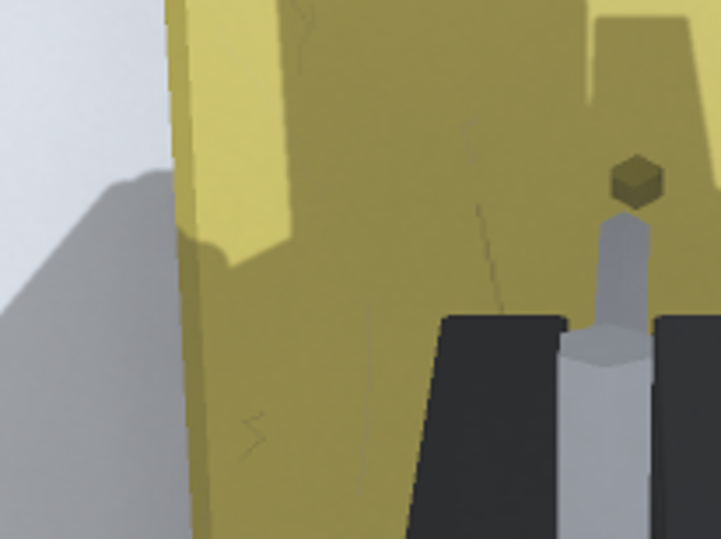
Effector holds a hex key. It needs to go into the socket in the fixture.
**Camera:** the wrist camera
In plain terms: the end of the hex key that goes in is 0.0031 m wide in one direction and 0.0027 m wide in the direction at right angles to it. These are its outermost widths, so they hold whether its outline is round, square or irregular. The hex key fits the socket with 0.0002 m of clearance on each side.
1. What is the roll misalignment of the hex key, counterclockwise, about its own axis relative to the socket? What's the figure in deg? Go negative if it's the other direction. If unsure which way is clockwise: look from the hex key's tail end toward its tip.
0

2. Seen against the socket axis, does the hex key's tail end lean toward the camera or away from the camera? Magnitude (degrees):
0°

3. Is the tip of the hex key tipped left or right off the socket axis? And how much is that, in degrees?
Right, 3°

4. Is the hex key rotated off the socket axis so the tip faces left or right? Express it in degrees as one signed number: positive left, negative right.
-3

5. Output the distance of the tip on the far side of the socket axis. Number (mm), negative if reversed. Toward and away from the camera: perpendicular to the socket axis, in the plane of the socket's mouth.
-0.5

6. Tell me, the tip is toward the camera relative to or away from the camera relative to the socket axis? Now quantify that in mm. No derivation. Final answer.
Toward, 0.5 mm

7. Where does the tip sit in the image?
[624, 235]

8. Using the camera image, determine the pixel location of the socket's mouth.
[636, 182]

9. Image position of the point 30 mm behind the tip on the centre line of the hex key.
[615, 490]

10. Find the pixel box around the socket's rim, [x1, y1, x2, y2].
[610, 155, 663, 208]

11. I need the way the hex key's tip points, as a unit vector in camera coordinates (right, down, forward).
[0.05, -0.34, 0.94]

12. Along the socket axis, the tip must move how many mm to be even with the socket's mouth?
9.3 mm

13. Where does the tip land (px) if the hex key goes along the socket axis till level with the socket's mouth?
[618, 176]
